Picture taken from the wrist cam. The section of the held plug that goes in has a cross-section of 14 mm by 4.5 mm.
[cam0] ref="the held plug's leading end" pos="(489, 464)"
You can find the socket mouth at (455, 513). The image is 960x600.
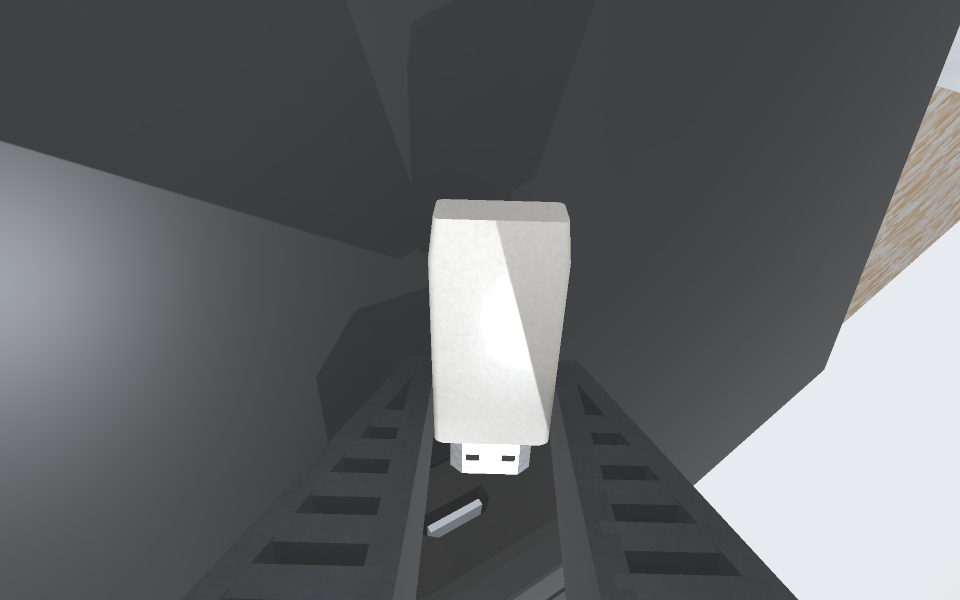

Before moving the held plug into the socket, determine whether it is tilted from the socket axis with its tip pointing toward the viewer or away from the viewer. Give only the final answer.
Toward
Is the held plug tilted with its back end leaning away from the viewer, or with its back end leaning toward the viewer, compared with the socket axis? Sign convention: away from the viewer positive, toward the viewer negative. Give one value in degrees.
+8
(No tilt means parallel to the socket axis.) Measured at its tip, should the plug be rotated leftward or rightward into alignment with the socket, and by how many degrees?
Leftward, 5°
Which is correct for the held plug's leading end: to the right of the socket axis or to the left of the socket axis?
Right
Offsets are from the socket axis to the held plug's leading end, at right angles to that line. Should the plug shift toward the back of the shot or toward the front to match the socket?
Toward the front
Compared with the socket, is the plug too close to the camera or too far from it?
Too far
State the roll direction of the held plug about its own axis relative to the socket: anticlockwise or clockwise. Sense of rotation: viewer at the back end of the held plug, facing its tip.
Clockwise
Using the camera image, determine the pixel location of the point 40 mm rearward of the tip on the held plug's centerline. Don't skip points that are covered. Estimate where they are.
(498, 267)
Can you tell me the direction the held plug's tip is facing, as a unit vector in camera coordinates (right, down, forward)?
[-0.02, 0.84, 0.53]
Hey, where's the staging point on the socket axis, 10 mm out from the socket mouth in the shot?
(458, 485)
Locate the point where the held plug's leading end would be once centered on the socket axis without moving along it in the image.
(459, 480)
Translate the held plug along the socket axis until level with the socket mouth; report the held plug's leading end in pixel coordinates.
(484, 497)
